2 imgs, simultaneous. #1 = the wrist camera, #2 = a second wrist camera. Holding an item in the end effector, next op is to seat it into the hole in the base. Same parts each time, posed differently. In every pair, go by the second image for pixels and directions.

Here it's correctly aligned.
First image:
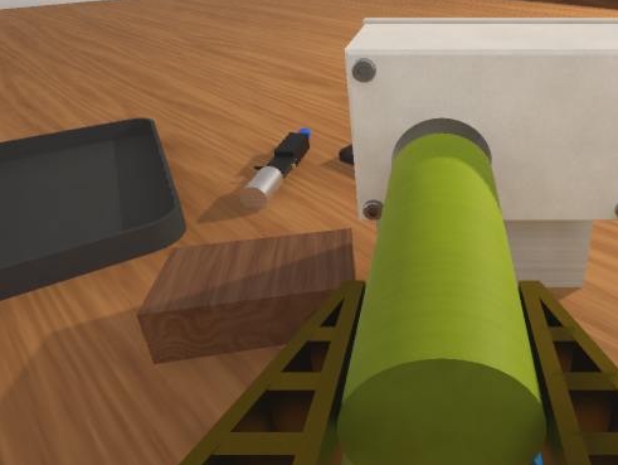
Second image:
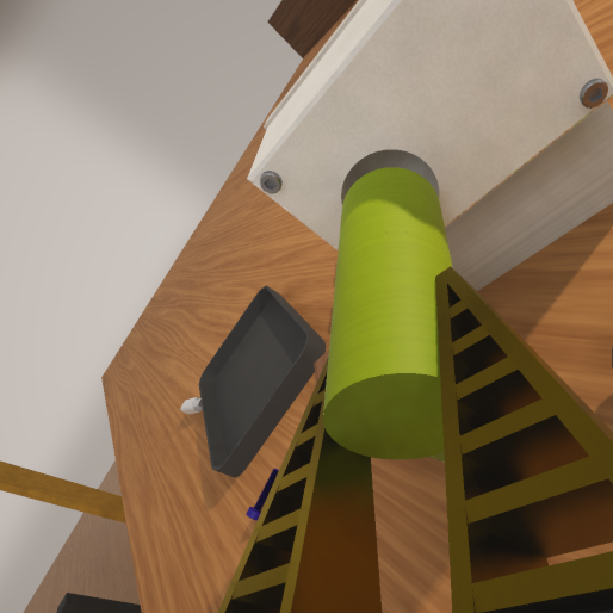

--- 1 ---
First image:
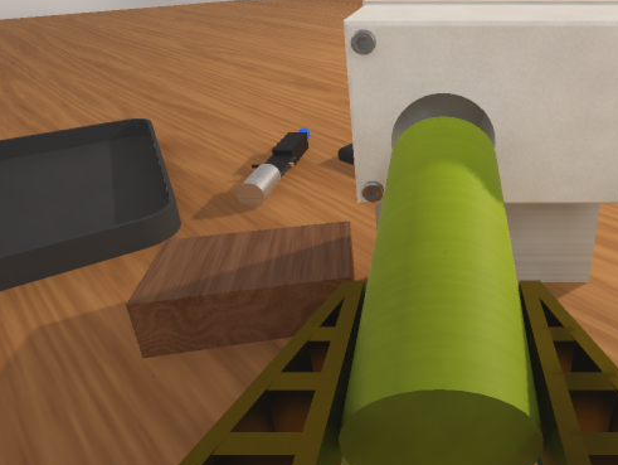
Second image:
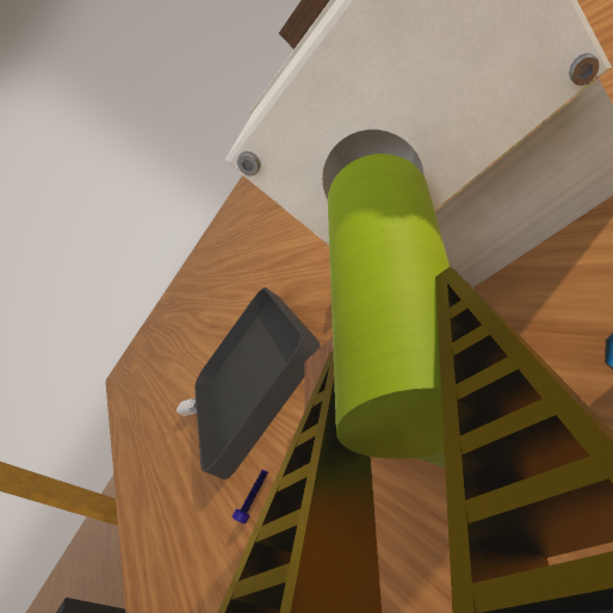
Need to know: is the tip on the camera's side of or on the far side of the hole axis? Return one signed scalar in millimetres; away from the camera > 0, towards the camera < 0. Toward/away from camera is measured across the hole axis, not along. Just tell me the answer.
1.6
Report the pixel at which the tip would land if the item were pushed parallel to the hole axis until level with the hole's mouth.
[378, 188]
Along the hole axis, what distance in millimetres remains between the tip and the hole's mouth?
8.7 mm
